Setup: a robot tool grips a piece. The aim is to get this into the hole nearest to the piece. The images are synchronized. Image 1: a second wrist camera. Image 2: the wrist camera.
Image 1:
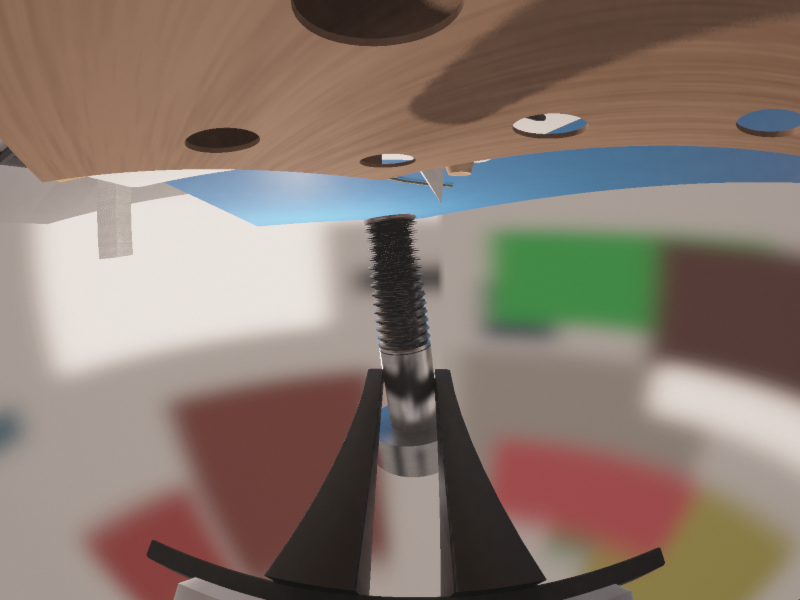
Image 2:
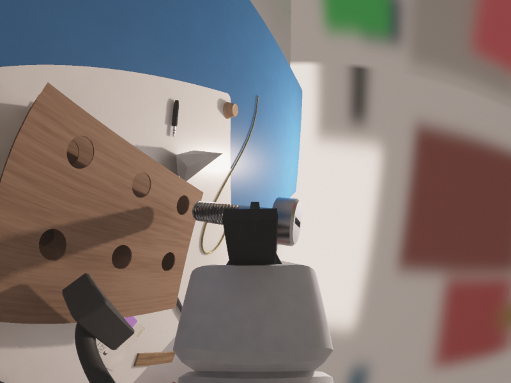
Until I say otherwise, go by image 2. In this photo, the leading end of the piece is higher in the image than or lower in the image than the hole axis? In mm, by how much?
Lower, 2.3 mm

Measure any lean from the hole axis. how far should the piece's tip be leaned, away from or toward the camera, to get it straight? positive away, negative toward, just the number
-3.6°

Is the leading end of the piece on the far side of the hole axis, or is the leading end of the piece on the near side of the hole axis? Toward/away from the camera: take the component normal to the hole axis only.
Near side

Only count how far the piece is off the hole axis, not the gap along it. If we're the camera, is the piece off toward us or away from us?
toward us

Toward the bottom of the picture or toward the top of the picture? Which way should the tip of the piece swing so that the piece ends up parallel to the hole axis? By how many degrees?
Up, 3.1°

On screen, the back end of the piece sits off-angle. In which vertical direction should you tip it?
Down
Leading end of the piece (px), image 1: (389, 217)
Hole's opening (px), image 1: (387, 161)
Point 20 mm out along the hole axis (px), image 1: (389, 213)
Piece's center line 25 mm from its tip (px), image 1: (397, 286)
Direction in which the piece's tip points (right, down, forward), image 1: [-0.12, -0.98, -0.17]
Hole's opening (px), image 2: (183, 205)
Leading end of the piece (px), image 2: (197, 210)
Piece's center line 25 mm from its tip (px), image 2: (219, 213)
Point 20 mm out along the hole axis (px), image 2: (198, 208)
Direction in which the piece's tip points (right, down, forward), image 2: [-0.92, -0.06, 0.38]
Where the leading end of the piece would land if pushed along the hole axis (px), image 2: (181, 207)
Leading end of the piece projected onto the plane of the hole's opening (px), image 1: (386, 159)
